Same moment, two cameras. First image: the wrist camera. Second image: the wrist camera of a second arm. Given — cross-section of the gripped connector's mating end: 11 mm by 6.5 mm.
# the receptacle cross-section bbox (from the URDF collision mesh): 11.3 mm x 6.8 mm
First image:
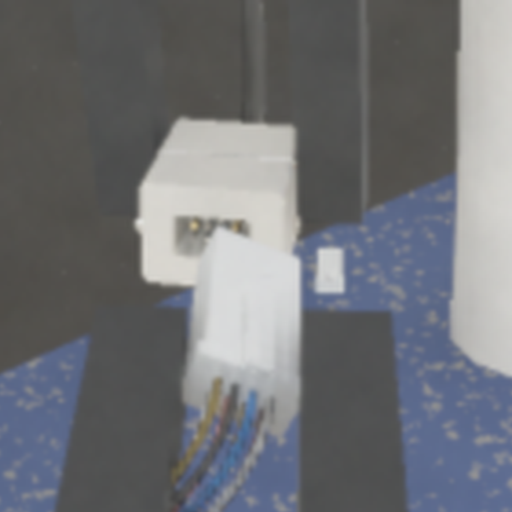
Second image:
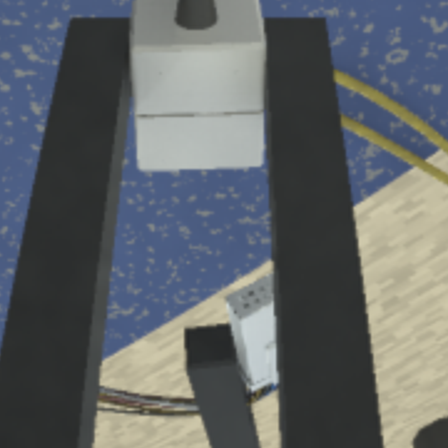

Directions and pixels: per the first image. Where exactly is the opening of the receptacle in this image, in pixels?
(212, 238)
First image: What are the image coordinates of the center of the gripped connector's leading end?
(248, 262)
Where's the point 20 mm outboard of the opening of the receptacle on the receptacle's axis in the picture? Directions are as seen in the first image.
(183, 310)
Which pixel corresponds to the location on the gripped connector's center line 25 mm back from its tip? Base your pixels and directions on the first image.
(240, 395)
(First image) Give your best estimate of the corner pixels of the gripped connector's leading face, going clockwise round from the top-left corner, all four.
(217, 225), (301, 258), (279, 298), (196, 266)
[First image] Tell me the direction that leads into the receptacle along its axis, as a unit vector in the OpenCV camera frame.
[0.16, -0.55, 0.82]
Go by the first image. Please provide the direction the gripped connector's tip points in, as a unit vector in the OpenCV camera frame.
[0.03, -0.62, 0.78]
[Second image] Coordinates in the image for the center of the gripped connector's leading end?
(258, 294)
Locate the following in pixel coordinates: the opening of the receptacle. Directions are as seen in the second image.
(199, 138)
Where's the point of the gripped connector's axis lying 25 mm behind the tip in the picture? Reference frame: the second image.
(270, 365)
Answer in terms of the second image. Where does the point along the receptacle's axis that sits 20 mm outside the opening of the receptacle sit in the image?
(201, 221)
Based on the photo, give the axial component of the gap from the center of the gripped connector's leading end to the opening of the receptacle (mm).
27.4 mm
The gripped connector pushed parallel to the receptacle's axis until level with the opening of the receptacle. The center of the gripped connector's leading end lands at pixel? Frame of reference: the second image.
(261, 183)
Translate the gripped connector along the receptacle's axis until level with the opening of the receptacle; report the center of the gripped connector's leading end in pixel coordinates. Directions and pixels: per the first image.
(280, 166)
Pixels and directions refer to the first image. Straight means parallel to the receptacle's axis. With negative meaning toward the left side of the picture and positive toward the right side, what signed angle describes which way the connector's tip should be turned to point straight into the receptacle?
+8°
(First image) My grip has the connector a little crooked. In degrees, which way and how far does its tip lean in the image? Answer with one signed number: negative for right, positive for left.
8°
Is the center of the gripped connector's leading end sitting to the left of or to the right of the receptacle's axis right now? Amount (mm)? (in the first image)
right, 5.6 mm
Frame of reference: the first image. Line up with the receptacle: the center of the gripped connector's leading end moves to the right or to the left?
left
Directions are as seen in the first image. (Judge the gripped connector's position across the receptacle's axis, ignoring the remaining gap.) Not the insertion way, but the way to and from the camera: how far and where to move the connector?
14.6 mm farther from the camera
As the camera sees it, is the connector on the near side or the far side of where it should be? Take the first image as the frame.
the near side
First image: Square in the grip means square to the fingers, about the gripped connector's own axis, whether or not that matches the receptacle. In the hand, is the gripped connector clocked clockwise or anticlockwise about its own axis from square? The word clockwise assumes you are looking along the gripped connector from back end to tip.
clockwise
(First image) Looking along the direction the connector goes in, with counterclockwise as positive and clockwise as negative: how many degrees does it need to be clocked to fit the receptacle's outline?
24°
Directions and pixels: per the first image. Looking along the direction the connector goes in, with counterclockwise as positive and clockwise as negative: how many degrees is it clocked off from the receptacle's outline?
-24°
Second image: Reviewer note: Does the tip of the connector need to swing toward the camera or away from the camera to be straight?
The tip needs to swing 5° away from the camera.
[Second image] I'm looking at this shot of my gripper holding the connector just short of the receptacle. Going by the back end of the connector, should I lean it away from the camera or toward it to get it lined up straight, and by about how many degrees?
Toward the camera, 5°
